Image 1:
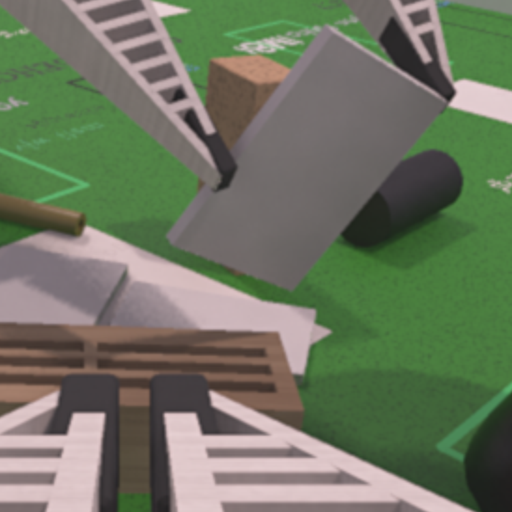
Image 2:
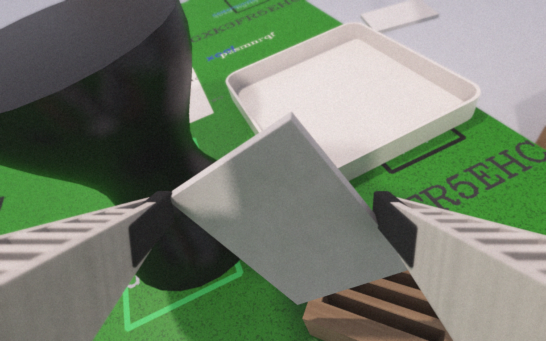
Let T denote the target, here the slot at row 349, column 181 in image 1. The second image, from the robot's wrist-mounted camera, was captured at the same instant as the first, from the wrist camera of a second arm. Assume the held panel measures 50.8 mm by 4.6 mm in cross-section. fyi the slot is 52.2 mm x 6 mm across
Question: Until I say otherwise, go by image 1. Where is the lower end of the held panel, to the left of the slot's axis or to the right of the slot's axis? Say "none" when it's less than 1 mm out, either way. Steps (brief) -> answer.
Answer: Leading end at (231, 265), slot at (181, 349)
Gap along the axis ≈ 29.2 mm
Pushed straight in, it lands at (221, 349)
Its miss has a component of 39.8 px to the right
Scale that way ≈ 3.25 px/mm
Offset = 39.8 / 3.25 = 12.2 mm
Answer: right
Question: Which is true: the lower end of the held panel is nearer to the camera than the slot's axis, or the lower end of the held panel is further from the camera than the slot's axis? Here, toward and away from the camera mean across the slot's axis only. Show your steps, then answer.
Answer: Image 1: leading end at (231, 265), slot at (181, 349)
Image 2: leading end at (349, 283), slot at (379, 315)
Let g be the gap along the axis, d the offset away from image 1's camera, and s the offset to the right in image 1
s ≈ 12.3 mm
In image 1 it looks 26.4 mm out along the axis: 0.87 g + 0.5 d - 0.01 s = 26.4
In image 2 it looks 8.3 mm out along the axis: 0.28 g - 0.94 d + 0.19 s = 8.3
Solving: g = 29.1 mm, d = 2.3 mm
Answer: further
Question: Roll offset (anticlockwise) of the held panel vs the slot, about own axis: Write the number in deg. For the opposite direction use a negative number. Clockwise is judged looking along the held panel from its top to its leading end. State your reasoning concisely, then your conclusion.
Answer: Across its leading end, its midline runs from (168, 240) to (288, 287)
Matched to the slot, that would run from (161, 222) to (298, 305)
So it's rolled about 23° anticlockwise
Answer: 23
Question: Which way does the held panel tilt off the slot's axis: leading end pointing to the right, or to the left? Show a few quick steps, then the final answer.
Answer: Leading end at (231, 265)
50 mm back along its center line: (337, 131)
If it were straight, that would be at (250, 102)
The difference has a component of 91.1 px to the right
At about 3.63 px/mm, that's 91.1 / 3.63 = 25.1 mm
Its top leans asin(25.1 / 50) = 30° that way, so its leading end points to the left
Answer: left
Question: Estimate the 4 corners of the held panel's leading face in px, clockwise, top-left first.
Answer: (165, 236), (285, 282), (291, 291), (171, 245)
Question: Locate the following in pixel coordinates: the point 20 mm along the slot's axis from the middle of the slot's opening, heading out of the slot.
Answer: (187, 291)
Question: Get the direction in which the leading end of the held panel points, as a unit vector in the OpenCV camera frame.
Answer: [-0.56, 0.74, 0.39]
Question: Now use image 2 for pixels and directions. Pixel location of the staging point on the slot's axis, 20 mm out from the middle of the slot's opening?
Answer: (381, 300)
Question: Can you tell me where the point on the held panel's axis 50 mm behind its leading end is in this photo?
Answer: (270, 206)
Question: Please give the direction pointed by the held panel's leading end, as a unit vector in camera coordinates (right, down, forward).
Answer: [0.62, 0.66, 0.42]
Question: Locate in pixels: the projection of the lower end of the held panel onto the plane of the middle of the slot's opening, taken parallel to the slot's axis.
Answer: (351, 306)
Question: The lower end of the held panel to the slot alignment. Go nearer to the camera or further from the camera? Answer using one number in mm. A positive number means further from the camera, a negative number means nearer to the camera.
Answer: -1.8
